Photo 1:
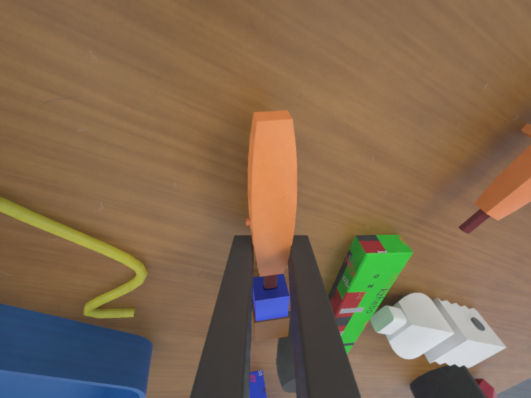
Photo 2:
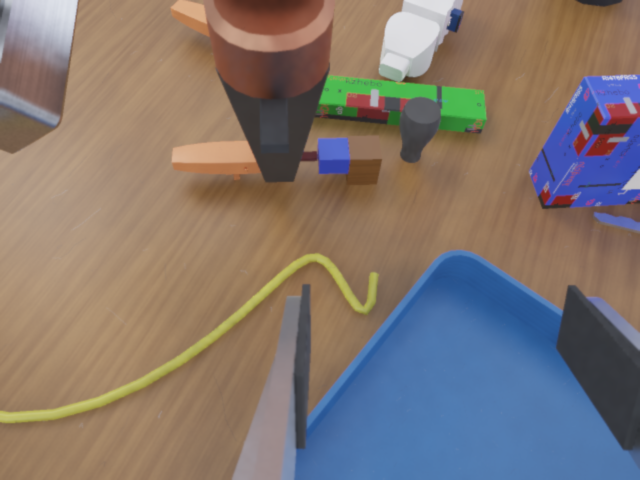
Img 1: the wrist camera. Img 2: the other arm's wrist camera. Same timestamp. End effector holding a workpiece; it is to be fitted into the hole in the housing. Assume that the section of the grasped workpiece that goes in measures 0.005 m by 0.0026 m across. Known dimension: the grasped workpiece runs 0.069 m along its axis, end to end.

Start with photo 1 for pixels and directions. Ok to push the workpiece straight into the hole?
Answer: Yes. It's lined up and straight, so guide it straight in.
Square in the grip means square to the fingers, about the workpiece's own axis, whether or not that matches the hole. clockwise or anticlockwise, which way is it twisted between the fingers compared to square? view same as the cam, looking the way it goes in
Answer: anticlockwise
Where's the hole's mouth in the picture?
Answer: [270, 286]
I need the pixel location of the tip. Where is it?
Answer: [270, 285]
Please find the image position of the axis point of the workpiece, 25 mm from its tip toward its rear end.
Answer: [270, 240]
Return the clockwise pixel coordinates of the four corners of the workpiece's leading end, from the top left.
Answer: [263, 283], [275, 281], [277, 287], [264, 289]
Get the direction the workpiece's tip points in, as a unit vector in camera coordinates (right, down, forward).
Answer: [0.00, 0.79, 0.61]
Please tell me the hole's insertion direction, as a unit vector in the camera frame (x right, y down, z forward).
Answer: [0.00, 0.79, 0.61]
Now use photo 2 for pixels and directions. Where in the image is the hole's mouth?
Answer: [318, 156]
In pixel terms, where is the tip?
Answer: [317, 156]
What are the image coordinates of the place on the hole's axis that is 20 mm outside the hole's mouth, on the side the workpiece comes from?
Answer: [277, 157]
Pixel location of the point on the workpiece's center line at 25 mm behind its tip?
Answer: [265, 157]
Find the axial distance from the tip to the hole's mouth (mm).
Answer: 1
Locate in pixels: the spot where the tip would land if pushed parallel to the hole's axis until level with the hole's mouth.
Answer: [318, 156]
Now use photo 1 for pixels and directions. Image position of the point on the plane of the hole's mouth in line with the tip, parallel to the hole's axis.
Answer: [270, 286]
